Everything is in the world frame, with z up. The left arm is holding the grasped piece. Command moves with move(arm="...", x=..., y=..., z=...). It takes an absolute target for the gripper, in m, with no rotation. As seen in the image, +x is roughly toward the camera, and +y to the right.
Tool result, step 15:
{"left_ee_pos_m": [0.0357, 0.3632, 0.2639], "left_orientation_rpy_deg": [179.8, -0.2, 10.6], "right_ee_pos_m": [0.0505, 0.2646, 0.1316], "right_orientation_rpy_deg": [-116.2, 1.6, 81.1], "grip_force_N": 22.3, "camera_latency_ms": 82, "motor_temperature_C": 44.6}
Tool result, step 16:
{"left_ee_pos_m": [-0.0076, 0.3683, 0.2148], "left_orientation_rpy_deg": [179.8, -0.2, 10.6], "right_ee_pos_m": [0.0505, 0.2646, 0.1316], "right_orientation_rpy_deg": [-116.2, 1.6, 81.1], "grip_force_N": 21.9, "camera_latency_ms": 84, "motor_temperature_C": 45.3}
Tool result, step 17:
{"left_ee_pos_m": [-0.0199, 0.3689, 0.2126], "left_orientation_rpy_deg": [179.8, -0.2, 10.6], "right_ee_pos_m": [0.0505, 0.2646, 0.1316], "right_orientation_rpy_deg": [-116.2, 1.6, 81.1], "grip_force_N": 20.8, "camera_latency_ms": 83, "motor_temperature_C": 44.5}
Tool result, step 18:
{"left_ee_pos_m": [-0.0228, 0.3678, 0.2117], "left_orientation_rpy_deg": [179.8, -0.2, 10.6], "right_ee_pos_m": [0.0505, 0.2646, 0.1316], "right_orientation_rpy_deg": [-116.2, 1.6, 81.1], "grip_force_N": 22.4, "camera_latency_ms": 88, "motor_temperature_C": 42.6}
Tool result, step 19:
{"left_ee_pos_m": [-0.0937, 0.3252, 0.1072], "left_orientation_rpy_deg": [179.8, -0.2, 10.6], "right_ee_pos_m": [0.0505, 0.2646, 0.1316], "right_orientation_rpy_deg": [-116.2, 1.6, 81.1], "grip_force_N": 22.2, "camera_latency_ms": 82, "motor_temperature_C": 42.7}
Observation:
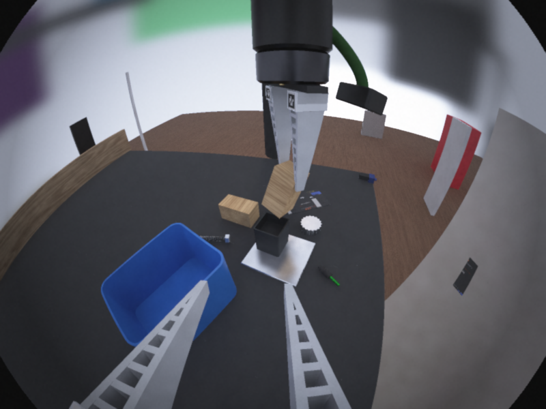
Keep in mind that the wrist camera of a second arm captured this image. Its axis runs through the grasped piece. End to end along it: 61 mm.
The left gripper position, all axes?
[-0.0937, 0.3252, 0.1072]

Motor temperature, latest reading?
42.7 C

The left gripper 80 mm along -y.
move(arm="left", x=-0.0937, y=0.2452, z=0.1072)
